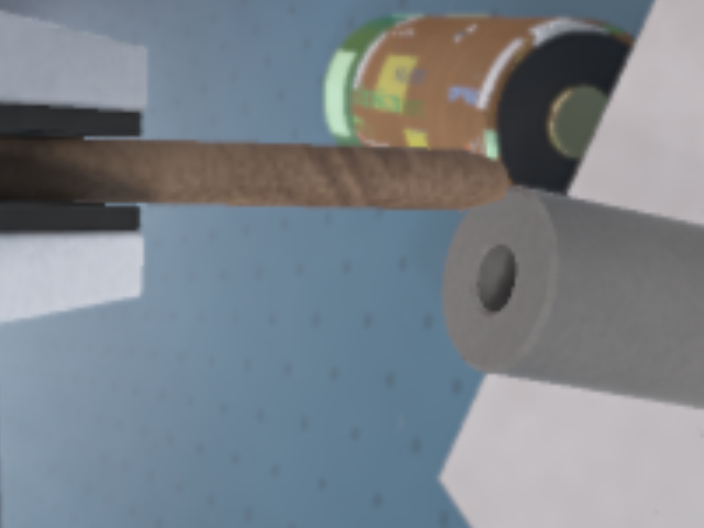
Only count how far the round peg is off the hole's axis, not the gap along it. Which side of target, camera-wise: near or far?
Near.

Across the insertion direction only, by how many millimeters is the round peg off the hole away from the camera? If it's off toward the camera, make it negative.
-2.3 mm

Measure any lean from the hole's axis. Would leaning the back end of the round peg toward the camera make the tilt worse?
No

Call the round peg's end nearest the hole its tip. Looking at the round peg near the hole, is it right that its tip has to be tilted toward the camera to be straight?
No

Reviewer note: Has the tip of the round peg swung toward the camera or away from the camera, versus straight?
The tip has swung 4° toward the camera.

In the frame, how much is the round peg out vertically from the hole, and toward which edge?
6.5 mm, toward the top edge

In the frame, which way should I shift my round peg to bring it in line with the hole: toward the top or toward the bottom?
bottom

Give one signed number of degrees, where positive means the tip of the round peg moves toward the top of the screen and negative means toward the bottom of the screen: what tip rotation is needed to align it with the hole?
-9

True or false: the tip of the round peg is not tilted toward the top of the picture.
False
